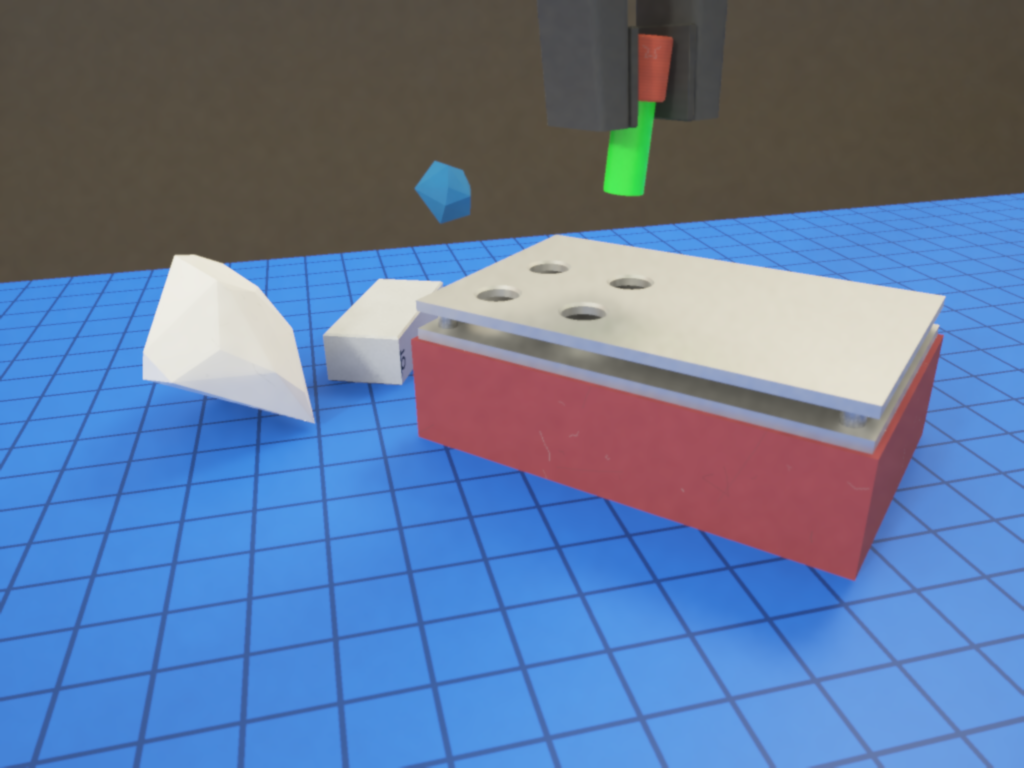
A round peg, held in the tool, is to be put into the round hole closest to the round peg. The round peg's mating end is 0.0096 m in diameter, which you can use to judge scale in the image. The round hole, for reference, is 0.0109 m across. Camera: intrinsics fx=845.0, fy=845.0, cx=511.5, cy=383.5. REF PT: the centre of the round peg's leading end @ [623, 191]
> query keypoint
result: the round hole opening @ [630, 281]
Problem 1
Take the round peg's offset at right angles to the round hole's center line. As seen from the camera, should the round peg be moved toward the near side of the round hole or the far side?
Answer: far
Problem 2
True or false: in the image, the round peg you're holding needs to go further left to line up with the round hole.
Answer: False
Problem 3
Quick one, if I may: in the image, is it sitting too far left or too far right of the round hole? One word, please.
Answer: left
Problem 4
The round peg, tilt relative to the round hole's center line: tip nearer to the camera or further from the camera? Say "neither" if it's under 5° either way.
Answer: neither
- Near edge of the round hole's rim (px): [630, 288]
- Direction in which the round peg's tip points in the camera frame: [-0.08, 0.92, 0.38]
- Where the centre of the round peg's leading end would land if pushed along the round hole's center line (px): [619, 289]
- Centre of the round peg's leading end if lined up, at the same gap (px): [634, 186]
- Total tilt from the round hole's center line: 6°
